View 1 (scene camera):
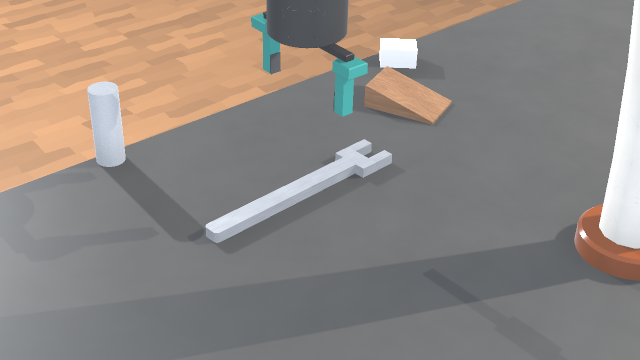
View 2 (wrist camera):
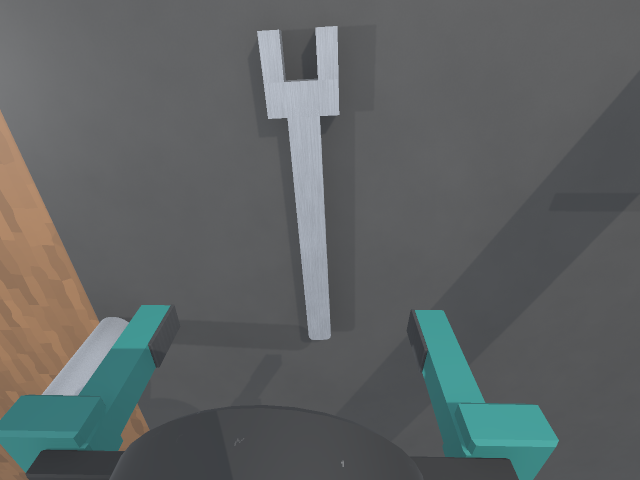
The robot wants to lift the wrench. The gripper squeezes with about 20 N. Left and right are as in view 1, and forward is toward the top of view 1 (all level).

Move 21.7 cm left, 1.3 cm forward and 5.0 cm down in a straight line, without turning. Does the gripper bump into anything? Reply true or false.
true
